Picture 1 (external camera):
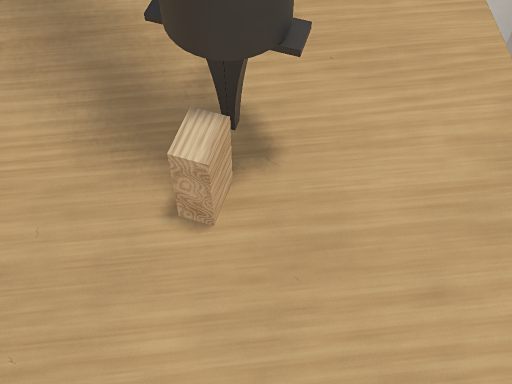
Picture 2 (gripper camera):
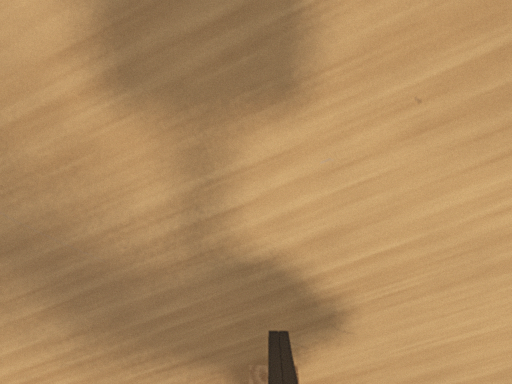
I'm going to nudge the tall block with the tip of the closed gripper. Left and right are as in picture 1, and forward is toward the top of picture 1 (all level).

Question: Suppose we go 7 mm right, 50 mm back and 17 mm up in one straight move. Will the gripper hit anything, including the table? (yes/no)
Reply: yes
